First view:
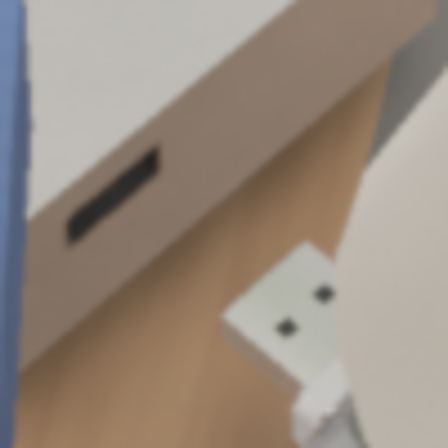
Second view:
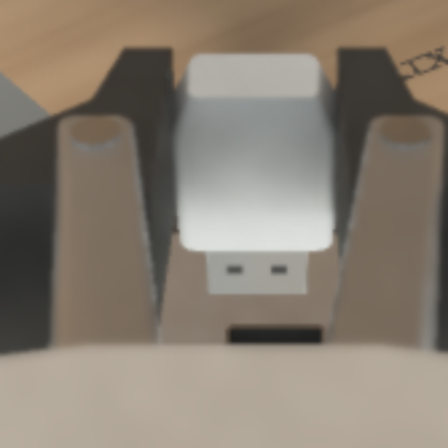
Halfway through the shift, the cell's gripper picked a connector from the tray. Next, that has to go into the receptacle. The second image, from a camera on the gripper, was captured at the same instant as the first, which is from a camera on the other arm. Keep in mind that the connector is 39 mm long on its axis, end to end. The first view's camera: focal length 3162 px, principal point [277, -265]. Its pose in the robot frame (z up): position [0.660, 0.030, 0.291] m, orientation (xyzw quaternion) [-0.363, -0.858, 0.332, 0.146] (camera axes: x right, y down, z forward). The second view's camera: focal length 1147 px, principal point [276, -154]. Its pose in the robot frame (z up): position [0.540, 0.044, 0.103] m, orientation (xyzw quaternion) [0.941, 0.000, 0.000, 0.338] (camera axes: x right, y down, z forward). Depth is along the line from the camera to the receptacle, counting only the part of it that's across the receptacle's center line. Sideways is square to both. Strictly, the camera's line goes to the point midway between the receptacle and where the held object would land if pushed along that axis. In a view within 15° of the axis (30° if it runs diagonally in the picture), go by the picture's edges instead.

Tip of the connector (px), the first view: [263, 288]
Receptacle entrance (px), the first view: [113, 195]
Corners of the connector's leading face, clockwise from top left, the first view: [219, 314], [305, 238], [305, 263], [220, 339]
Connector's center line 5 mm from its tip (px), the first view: [300, 319]
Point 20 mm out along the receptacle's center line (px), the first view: [256, 315]
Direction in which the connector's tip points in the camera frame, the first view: [-0.72, -0.52, 0.46]
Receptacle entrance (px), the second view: [275, 346]
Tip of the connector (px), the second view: [257, 278]
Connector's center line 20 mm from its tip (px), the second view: [255, 183]
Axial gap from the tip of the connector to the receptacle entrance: 18.8 mm
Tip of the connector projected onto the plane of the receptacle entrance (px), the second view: [259, 353]
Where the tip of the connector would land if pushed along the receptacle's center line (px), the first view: [128, 176]
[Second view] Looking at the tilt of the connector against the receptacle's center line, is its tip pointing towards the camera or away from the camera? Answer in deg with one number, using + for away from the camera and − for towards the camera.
0
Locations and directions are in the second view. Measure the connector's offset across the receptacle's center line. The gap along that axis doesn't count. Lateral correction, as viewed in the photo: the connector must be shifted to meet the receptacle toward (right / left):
Right
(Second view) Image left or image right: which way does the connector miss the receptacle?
Image left
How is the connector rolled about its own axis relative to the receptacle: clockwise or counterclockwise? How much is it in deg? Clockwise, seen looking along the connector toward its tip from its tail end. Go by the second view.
0°
